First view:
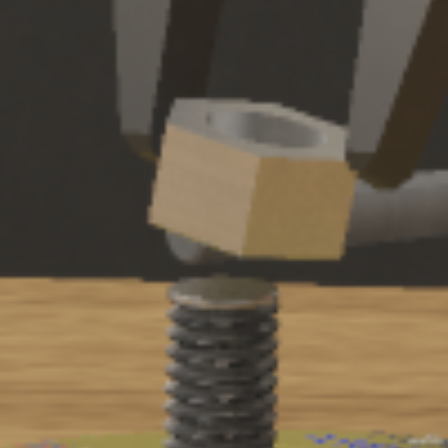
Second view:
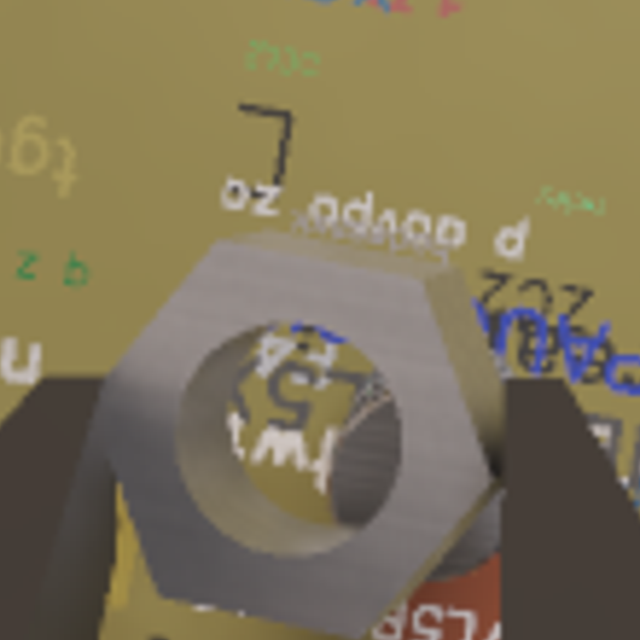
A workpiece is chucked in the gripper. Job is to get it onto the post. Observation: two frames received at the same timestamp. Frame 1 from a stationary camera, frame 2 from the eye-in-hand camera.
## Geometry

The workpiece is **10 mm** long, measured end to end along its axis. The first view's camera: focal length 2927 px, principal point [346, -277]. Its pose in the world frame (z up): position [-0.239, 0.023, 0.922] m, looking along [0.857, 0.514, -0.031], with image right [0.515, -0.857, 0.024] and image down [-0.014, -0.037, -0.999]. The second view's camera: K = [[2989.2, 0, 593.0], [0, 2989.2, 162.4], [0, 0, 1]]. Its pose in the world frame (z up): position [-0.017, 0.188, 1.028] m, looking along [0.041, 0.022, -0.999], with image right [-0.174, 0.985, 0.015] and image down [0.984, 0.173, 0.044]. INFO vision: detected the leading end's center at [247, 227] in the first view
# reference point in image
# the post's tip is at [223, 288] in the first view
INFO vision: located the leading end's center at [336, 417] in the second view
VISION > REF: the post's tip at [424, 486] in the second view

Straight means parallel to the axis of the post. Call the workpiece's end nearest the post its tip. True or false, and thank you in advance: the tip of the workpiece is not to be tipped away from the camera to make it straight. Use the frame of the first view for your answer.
True

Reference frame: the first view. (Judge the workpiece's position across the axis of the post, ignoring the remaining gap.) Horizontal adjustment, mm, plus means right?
-2.3 mm

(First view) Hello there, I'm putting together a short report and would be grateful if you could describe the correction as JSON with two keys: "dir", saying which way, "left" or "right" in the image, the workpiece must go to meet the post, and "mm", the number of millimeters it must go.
{"dir": "left", "mm": 2.3}

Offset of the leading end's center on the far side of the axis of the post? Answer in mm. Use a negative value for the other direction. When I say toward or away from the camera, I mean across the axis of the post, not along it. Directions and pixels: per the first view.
-6.5

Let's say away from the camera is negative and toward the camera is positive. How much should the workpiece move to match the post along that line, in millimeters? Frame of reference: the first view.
-6.5 mm
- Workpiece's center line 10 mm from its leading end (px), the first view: [265, 130]
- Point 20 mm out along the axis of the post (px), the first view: [228, 93]
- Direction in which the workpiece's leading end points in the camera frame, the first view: [-0.19, 0.98, 0.11]
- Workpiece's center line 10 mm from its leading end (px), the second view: [289, 439]
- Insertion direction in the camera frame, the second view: [-0.01, -0.04, 1.00]
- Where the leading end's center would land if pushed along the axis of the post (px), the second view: [345, 400]
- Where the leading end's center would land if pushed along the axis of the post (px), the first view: [245, 303]
